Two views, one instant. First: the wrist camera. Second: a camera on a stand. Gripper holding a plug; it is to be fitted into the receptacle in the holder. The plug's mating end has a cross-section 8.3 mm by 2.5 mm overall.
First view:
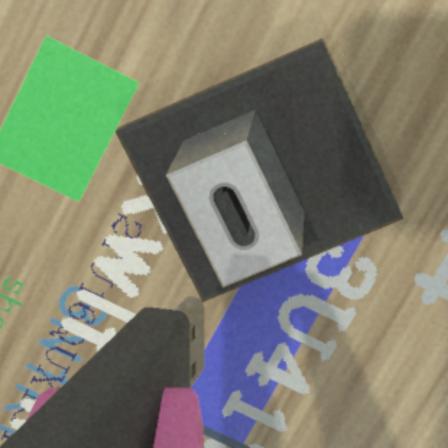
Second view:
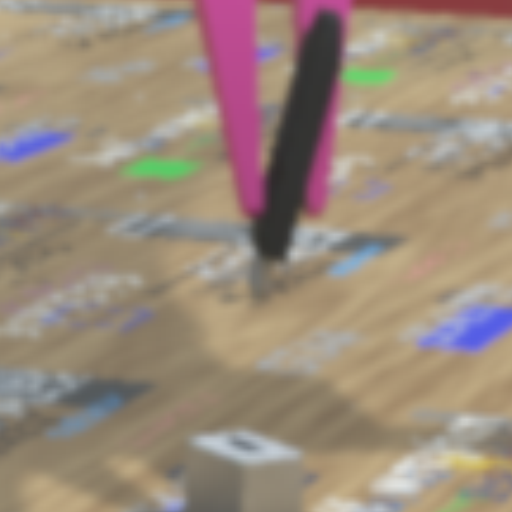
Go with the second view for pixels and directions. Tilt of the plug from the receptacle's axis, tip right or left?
left
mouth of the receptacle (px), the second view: (244, 445)
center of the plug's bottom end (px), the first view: (193, 334)
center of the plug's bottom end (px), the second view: (256, 290)
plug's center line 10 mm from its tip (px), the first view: (152, 385)
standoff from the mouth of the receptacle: 25 mm

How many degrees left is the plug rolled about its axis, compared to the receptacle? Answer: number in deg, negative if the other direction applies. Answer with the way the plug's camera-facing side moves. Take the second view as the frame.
24

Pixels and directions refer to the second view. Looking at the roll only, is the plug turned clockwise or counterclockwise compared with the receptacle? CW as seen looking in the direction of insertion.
clockwise

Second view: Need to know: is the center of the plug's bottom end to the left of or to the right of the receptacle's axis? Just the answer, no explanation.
right
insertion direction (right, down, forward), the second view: [-0.01, 0.96, 0.29]

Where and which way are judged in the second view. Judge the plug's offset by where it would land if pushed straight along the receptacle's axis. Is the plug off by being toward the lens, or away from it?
Away from the lens, 2 mm.

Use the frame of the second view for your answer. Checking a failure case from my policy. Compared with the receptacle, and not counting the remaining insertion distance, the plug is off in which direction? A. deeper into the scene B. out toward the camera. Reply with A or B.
A
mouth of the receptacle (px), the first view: (234, 216)
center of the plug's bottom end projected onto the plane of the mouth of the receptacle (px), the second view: (251, 443)
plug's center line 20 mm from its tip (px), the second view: (288, 173)
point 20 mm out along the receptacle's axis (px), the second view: (247, 324)
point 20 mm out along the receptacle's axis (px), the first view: (214, 294)

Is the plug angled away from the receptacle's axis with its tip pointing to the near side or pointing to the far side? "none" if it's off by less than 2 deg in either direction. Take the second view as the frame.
far side

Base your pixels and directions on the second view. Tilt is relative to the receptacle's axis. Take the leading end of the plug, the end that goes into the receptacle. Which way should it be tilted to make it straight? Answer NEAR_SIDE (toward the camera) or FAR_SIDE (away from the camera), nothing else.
NEAR_SIDE
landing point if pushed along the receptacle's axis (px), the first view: (223, 227)
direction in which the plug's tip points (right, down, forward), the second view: [-0.23, 0.90, 0.36]

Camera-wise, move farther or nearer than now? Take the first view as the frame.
Nearer
